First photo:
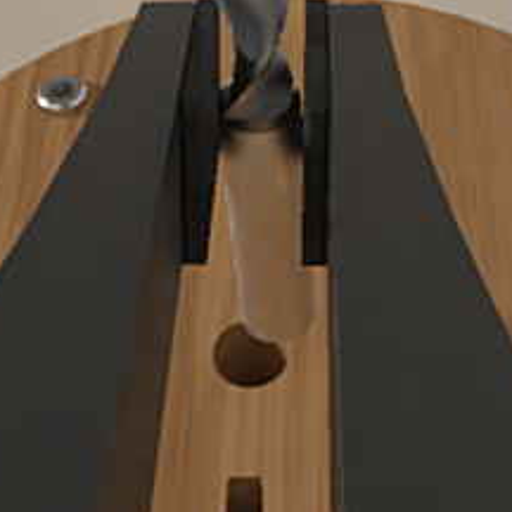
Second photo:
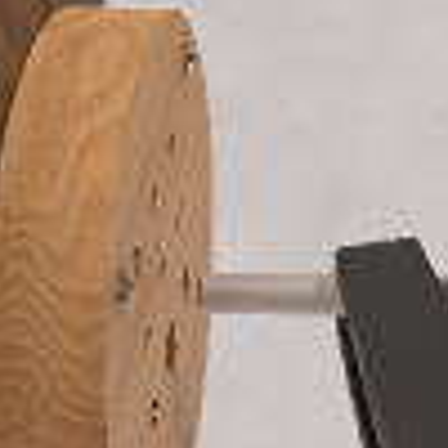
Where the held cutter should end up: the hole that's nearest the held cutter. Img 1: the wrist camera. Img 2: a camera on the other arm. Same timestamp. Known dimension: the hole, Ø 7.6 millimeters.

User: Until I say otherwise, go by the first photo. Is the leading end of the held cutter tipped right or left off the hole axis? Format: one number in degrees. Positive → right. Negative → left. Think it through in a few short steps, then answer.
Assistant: Leading end at (278, 314)
30 mm back along its center line: (258, 98)
If it were straight, that would be at (279, 96)
The difference has a component of 21.6 px left
At about 12.17 px/mm, that's 21.6 / 12.17 = 1.8 mm
Its back end leans asin(1.8 / 30) = 3° that way, so its leading end points right
So: 3

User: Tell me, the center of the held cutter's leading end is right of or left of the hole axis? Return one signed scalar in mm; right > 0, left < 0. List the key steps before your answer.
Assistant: Leading end at (278, 314), hole at (250, 353)
Gap along the axis ≈ 6.5 mm
Pushed straight in, it lands at (278, 354)
Its miss has a component of 27.8 px right
Scale that way ≈ 10.24 px/mm
Offset = 27.8 / 10.24 = 2.7 mm
So: 2.7

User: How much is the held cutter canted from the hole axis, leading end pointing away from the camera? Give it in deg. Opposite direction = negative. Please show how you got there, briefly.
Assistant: Leading end at (278, 314)
30 mm back along its center line: (258, 98)
If it were straight, that would be at (279, 96)
The difference has a component of 1.2 px toward the camera
At about 8.93 px/mm, that's 1.2 / 8.93 = 0.1 mm
Its back end leans asin(0.1 / 30) = 0° that way
So: 0
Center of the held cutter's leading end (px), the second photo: (200, 292)
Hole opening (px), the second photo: (162, 278)
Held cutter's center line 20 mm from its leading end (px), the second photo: (316, 294)
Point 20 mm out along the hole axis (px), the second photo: (277, 284)
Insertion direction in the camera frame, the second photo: [-0.98, -0.03, 0.20]
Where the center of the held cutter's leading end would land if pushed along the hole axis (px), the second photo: (163, 290)

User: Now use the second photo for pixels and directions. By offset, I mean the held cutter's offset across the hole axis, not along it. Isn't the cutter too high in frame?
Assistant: No

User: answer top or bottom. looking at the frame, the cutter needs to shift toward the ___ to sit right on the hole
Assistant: top

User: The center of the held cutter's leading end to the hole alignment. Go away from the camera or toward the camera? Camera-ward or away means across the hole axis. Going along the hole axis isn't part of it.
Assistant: Toward
